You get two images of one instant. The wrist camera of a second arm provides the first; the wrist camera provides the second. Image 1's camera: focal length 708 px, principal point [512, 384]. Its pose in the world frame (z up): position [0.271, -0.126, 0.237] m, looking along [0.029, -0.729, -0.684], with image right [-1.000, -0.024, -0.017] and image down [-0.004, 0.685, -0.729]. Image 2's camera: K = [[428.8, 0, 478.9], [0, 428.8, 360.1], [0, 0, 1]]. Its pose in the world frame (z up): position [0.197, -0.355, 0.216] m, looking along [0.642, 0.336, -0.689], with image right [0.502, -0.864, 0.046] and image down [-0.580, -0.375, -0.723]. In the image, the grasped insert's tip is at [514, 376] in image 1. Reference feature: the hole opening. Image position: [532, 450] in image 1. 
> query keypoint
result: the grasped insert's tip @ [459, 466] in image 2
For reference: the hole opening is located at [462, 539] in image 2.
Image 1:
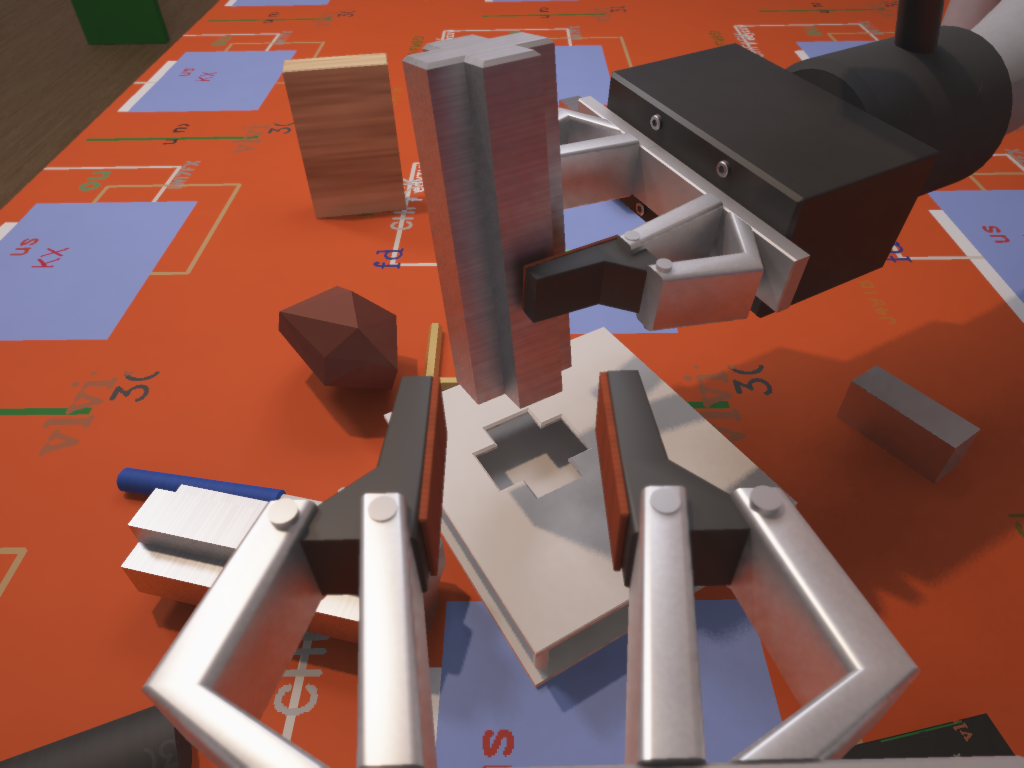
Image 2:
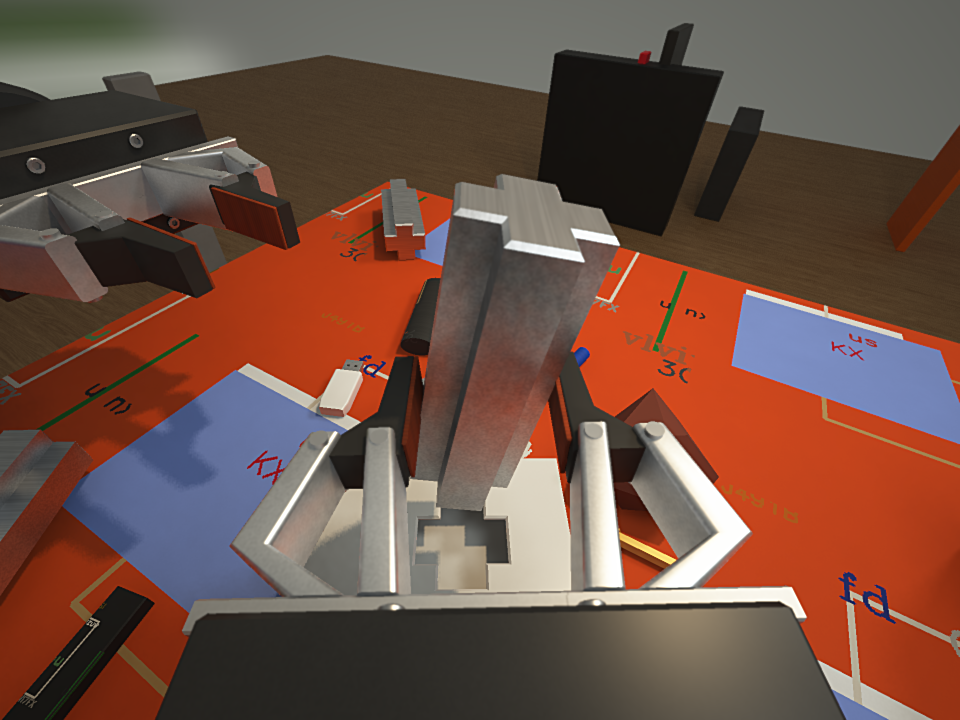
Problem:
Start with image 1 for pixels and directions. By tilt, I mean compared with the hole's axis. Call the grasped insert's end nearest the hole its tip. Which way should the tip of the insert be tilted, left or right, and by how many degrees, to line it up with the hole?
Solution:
Left, 4 degrees

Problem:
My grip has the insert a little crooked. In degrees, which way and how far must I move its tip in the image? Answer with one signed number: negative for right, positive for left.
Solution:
4°

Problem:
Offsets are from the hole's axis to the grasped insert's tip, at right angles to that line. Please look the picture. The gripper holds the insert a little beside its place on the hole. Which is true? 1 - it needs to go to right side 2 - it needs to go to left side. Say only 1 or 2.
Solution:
1

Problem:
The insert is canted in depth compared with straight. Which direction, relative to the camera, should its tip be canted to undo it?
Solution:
Away from the camera

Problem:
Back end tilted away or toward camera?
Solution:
away

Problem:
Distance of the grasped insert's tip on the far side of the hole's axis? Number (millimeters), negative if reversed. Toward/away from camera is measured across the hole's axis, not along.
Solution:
-6

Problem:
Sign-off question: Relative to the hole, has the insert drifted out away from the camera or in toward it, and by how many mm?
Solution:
In toward the camera, 6 mm

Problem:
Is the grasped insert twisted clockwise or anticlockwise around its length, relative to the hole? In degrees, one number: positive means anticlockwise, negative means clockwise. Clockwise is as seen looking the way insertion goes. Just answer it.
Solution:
-1
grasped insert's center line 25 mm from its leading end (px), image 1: [507, 314]
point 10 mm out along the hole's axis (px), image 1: [532, 433]
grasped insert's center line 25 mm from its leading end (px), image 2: [470, 427]
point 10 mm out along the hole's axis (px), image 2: [462, 529]
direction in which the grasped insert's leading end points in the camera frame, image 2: [-0.20, 0.71, 0.67]
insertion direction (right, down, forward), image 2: [-0.05, 0.72, 0.69]
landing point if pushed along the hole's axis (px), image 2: [457, 520]
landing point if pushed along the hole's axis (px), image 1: [516, 462]

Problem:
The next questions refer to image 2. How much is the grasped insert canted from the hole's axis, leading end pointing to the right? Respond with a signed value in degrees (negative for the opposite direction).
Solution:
-9

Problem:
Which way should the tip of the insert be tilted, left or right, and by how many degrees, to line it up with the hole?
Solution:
Right, 9 degrees
